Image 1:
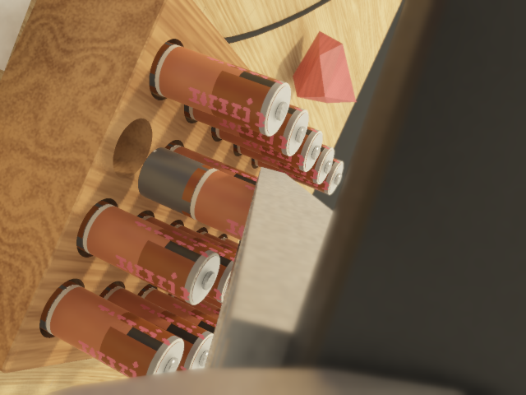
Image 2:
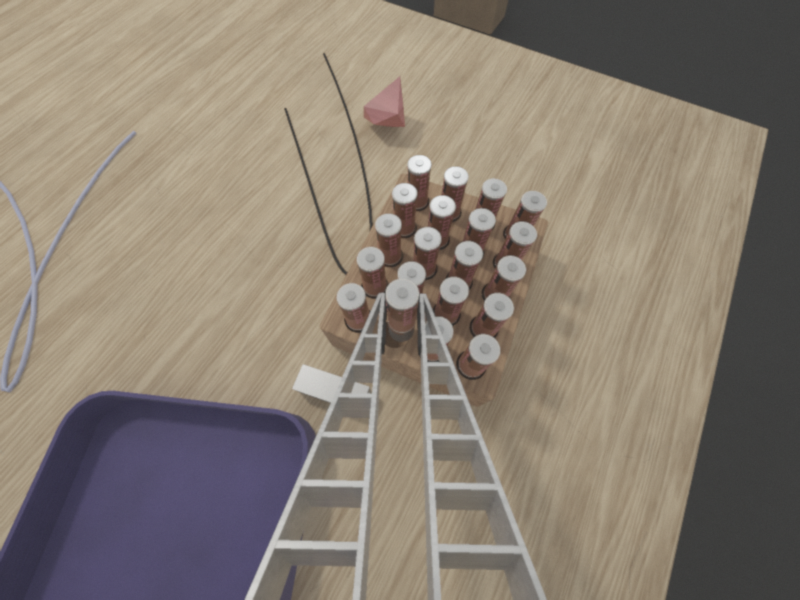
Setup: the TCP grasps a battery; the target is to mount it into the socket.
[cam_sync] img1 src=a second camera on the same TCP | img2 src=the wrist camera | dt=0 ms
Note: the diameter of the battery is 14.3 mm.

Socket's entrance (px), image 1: x=133, y=148
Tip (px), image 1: x=153, y=171
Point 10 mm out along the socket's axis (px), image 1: x=163, y=161
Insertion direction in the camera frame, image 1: [-0.88, -0.36, 0.31]
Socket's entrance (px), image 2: x=394, y=333
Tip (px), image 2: x=401, y=329
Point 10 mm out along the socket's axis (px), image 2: x=394, y=328
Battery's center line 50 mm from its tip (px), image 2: x=402, y=293
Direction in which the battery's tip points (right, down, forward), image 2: [0.00, 0.39, 0.92]
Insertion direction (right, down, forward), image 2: [0.00, 0.39, 0.92]
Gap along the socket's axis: 7.4 mm
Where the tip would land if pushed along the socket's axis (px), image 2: x=401, y=333
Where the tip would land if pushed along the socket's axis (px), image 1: x=130, y=162

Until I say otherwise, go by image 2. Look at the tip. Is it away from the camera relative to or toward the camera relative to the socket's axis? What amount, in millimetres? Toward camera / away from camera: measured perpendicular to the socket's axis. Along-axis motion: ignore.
Toward, 0.1 mm

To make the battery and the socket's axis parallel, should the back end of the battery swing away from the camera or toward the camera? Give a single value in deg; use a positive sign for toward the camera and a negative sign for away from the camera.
0

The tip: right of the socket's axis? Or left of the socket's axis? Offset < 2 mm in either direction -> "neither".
Right

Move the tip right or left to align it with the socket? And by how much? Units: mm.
Left, 4.0 mm
